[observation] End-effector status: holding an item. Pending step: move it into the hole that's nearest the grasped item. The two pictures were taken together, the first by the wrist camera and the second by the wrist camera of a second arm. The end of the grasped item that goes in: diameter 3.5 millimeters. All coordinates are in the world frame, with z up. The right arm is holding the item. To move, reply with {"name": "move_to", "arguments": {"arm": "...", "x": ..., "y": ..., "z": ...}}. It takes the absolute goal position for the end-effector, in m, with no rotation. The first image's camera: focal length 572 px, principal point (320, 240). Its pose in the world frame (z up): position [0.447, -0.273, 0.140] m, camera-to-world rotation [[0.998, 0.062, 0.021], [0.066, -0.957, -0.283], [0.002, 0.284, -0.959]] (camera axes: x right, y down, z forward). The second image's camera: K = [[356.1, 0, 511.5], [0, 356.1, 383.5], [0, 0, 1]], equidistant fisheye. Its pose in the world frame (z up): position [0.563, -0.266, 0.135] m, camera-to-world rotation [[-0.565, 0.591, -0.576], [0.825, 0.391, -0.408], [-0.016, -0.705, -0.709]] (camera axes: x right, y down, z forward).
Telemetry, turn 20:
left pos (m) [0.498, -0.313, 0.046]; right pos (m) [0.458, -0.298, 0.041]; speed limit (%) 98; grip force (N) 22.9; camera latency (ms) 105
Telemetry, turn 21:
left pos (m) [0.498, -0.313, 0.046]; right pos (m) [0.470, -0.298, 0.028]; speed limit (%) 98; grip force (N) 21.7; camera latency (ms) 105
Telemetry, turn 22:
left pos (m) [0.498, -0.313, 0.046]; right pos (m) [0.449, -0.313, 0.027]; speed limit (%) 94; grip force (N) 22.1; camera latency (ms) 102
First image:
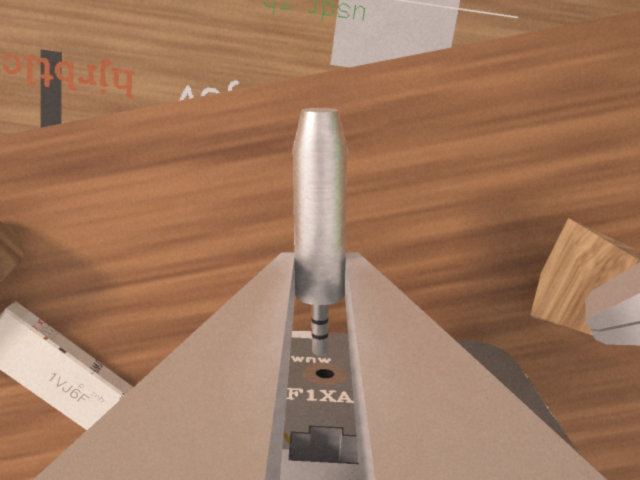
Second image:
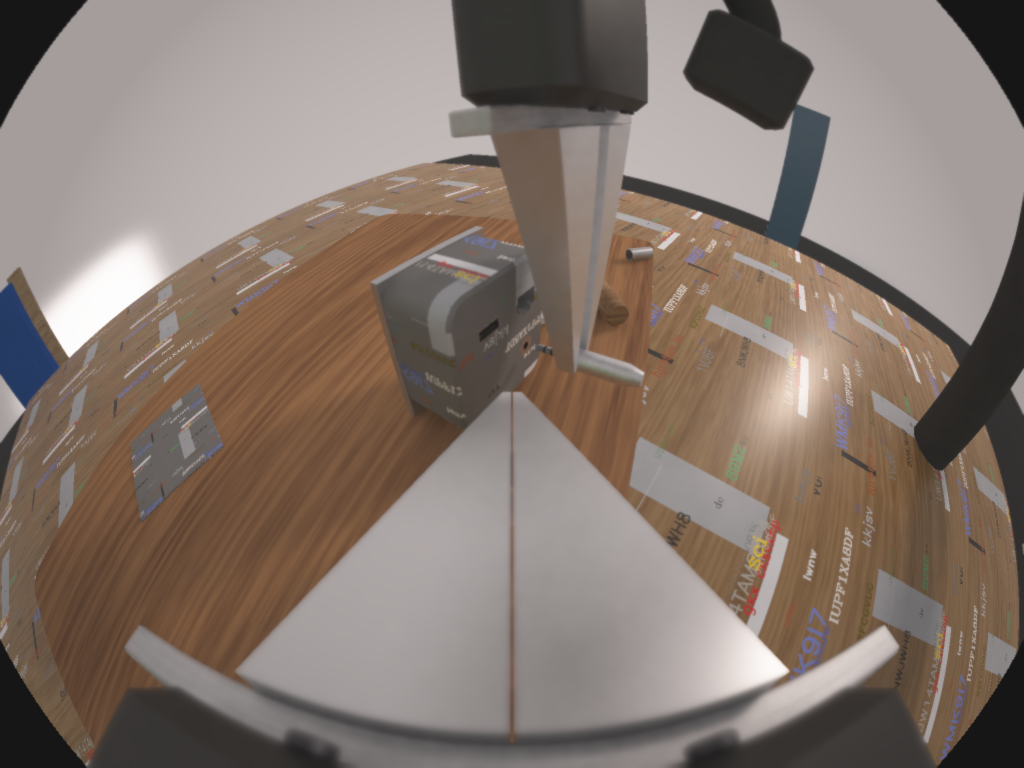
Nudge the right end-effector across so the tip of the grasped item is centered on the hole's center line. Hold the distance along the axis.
{"name": "move_to", "arguments": {"arm": "right", "x": 0.450, "y": -0.313, "z": 0.026}}
